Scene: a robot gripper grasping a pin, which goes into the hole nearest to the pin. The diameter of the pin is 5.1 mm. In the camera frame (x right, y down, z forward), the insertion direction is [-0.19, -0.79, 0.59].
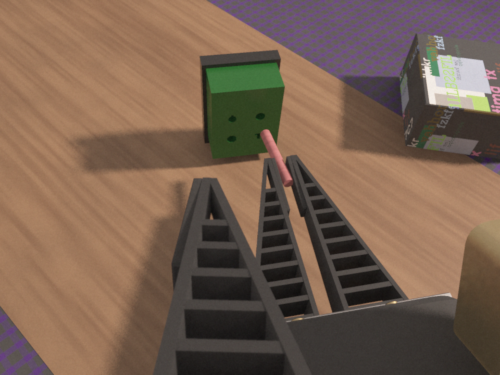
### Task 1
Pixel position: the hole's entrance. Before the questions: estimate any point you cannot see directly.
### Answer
[260, 116]
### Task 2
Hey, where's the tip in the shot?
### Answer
[265, 133]
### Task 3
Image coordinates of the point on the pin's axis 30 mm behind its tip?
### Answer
[283, 172]
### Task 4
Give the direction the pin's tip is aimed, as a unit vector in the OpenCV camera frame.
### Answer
[-0.28, -0.71, 0.65]
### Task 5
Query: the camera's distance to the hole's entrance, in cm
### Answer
25.3 cm
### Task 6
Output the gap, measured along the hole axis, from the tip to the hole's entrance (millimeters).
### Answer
12.0 mm
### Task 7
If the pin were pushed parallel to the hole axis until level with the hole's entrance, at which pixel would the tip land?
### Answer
[260, 117]
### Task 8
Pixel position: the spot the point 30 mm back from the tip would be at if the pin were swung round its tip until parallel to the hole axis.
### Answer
[278, 177]
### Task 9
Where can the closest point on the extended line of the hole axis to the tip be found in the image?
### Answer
[265, 132]
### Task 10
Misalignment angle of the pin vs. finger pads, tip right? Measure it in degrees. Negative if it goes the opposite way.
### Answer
-5
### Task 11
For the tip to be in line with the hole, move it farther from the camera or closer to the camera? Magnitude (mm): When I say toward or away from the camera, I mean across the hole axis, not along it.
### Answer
Closer, 0.7 mm
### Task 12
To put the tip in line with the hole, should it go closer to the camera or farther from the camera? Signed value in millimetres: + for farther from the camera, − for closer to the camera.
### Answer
-0.7
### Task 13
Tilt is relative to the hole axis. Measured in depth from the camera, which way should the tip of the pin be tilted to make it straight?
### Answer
Toward the camera
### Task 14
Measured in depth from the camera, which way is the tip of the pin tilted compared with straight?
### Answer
Away from the camera
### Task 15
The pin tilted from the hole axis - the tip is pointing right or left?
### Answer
Left
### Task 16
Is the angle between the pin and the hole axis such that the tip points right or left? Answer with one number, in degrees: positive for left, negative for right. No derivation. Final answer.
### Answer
6
